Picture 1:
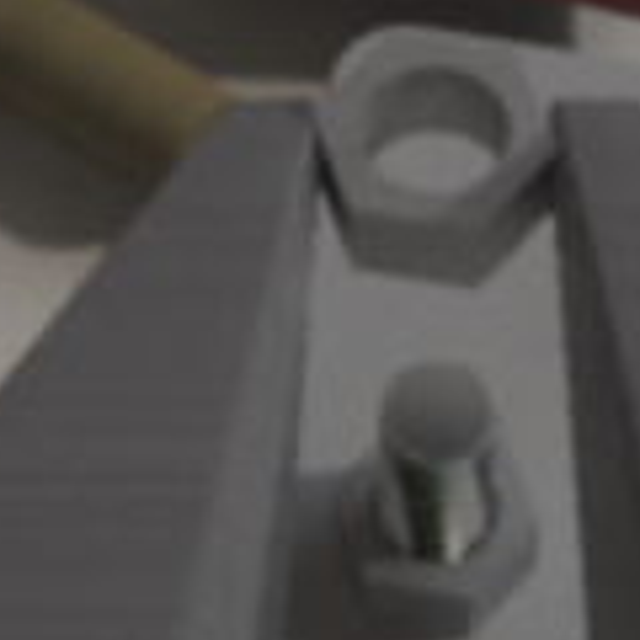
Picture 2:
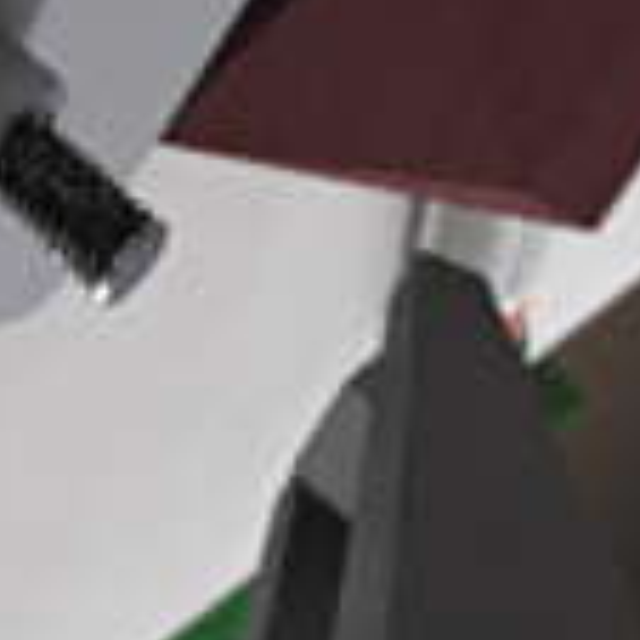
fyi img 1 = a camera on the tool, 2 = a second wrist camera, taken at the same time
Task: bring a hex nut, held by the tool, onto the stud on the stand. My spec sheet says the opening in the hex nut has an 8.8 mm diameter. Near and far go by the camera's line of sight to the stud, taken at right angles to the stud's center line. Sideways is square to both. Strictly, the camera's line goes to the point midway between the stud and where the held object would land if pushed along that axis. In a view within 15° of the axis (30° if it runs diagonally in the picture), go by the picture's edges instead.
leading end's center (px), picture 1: [434, 192]
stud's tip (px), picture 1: [438, 410]
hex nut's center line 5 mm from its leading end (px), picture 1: [434, 145]
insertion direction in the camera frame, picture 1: [-0.01, 0.60, 0.80]
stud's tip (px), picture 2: [136, 267]
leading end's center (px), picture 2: [353, 405]
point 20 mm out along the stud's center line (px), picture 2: [340, 453]
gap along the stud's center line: 18.1 mm
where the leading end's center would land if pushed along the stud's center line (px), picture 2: [171, 243]
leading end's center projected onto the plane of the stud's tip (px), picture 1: [429, 349]
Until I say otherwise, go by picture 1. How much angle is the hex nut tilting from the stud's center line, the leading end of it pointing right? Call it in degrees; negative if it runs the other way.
0.9
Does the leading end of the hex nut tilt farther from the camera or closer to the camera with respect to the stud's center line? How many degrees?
farther, 2.2°
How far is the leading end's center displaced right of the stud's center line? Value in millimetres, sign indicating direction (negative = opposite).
-0.7
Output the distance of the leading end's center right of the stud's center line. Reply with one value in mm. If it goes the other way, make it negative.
-0.7
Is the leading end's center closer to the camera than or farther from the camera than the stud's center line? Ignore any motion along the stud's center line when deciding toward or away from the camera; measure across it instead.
farther
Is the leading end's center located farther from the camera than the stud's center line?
yes
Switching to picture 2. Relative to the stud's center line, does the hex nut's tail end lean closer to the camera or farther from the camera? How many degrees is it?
closer, 2.4°
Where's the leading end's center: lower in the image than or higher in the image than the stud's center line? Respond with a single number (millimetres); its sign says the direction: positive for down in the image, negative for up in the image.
-3.1
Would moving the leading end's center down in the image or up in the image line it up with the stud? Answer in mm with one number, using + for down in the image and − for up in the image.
3.1
